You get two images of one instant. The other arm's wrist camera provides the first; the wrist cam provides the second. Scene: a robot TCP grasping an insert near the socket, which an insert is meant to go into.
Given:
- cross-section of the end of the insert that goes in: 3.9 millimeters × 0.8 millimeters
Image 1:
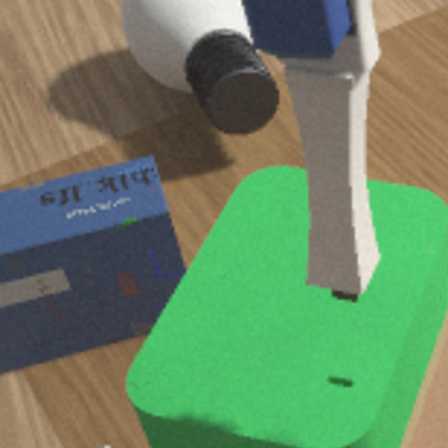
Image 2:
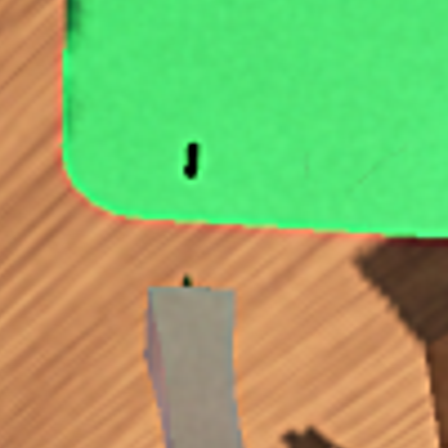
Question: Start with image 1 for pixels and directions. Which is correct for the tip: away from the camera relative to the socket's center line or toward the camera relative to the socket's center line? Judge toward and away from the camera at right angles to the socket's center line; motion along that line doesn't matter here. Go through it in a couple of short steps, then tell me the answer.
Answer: Image 1: tip at (345, 298), socket at (339, 381)
Image 2: tip at (185, 291), socket at (191, 160)
Let g be the gap along the axis, d the offset away from image 1's camera, and s the offset to the right in image 1
s ≈ 2.4 mm
In image 1 it looks 11.5 mm out along the axis: 0.62 g + 0.78 d - 0.01 s = 11.5
In image 2 it looks 12.4 mm out along the axis: 0.51 g - 0.32 d + 0.8 s = 12.4
Solving: g = 19.9 mm, d = -1.0 mm
Answer: Toward
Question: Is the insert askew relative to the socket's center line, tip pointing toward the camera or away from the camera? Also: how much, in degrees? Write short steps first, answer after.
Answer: If it were straight, the insert would be seen about 43° from end-on
It's seen about 48° from end-on
Its back end leans 48 - 43 = 5° away from the camera, so its tip points toward the camera
Answer: Toward, 5°
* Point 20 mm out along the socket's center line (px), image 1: (327, 294)
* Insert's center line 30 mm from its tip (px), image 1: (332, 112)
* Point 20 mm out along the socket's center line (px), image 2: (187, 269)
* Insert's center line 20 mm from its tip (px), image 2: (200, 427)
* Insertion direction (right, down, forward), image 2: [0.07, -0.59, 0.81]
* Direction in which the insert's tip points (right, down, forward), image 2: [-0.02, -0.59, 0.80]
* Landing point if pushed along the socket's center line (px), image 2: (190, 182)
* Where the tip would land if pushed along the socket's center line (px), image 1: (355, 384)
